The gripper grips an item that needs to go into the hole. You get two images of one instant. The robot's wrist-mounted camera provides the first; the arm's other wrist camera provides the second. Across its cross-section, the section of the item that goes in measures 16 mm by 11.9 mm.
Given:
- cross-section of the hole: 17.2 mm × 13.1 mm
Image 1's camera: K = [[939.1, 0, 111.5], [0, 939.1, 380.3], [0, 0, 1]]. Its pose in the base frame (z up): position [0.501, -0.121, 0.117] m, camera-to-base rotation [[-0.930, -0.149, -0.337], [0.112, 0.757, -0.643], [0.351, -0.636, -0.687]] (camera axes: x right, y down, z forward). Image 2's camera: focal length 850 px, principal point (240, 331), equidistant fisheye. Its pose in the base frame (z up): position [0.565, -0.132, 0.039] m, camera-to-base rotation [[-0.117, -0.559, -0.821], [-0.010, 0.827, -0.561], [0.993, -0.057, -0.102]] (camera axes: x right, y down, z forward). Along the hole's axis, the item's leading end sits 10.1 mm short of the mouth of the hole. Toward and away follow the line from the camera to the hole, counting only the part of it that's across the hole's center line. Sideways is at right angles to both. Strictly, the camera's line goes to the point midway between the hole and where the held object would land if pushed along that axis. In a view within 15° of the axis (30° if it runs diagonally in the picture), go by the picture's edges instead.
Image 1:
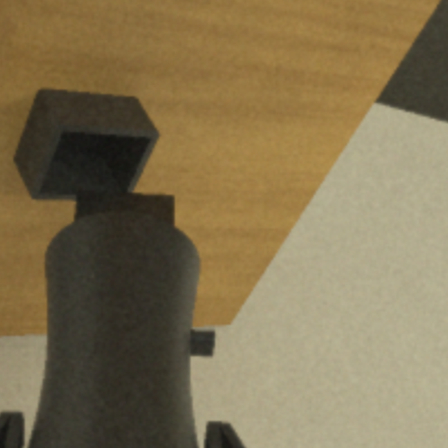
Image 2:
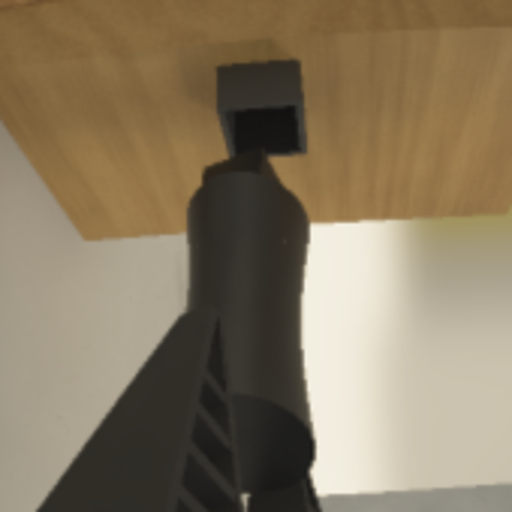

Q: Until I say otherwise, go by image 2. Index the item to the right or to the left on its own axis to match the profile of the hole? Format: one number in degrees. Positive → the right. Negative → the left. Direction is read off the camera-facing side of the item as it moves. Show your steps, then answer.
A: Across its tip, its midline runs from (223, 196) to (278, 177)
Matched to the hole, that would run from (221, 188) to (280, 184)
So it's rolled about 19° to the left
=> 19
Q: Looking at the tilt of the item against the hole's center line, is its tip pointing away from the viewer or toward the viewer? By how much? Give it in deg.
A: away, 25°
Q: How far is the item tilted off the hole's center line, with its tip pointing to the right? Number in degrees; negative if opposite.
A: 2
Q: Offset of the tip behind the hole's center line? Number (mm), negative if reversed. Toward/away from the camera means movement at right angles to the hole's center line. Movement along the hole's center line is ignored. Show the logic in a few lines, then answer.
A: Image 2: tip at (250, 186), hole at (264, 132)
Image 1: tip at (124, 220), hole at (95, 165)
Let g be the gap along the axis, d the offset away from image 2's camera, and s the offset to the right in image 2
s ≈ -2.9 mm
In image 2 it looks 10.2 mm out along the axis: 0.85 g + 0.52 d + 0.01 s = 10.2
In image 1 it looks -0.1 mm across the axis (right is positive): 0.68 d + 0.73 s = -0.1
Solving: g = 10.2 mm, d = 3.0 mm
=> 3.0
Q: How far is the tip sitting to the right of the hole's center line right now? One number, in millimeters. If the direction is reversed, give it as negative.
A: -2.9
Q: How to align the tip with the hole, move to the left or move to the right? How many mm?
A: right, 2.9 mm
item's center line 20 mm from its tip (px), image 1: (120, 299)
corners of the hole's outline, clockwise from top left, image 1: (62, 131), (152, 137), (124, 196), (38, 193)
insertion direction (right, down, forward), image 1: [-0.37, -0.77, 0.52]
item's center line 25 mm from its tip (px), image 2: (246, 277)
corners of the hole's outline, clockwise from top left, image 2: (224, 110), (295, 105), (300, 152), (235, 156)
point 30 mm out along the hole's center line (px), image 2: (270, 278)
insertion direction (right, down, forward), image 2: [-0.02, -0.95, 0.31]
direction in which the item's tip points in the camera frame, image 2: [0.04, -0.73, 0.68]
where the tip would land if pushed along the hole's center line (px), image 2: (249, 140)
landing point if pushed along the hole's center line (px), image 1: (102, 180)
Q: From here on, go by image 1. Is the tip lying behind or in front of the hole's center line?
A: behind
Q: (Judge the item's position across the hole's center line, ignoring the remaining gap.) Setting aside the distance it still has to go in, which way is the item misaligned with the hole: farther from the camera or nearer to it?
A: Farther
